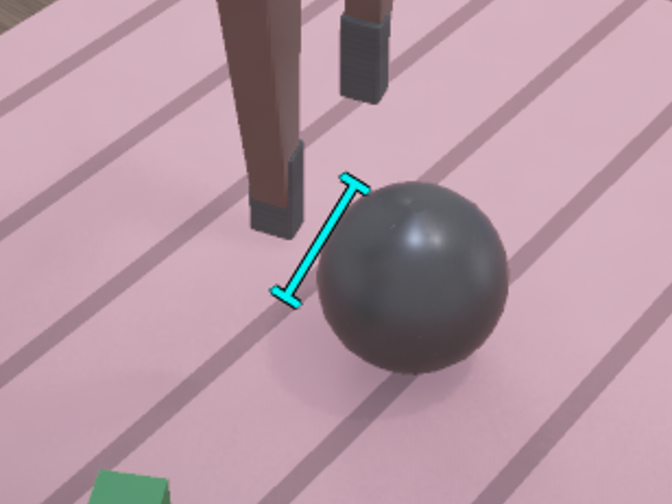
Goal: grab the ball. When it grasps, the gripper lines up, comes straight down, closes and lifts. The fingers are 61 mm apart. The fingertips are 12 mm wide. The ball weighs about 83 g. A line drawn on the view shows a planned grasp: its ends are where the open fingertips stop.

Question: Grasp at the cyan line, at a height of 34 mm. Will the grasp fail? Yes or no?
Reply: Yes
